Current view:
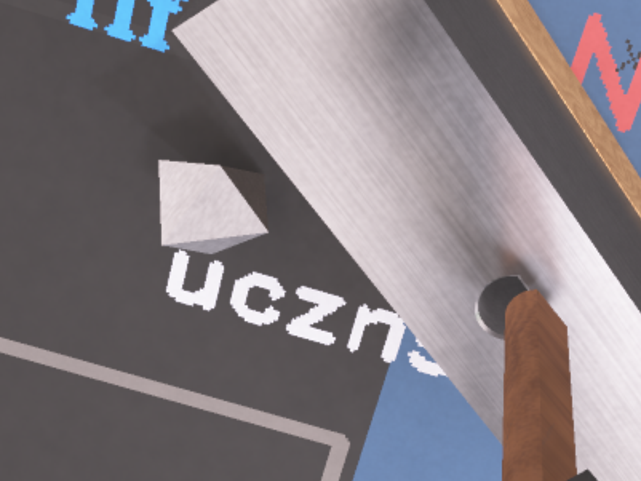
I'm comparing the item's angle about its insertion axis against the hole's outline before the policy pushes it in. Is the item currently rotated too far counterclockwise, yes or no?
Yes.
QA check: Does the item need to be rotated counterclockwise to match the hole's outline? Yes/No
No
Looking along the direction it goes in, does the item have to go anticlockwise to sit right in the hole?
No
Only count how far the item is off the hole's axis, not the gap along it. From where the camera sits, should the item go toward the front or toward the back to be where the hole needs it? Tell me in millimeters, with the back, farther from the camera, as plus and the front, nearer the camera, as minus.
+1 mm
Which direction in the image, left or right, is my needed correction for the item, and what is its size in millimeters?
Left, 3 mm
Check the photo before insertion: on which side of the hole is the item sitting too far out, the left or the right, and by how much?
The right, 3 mm
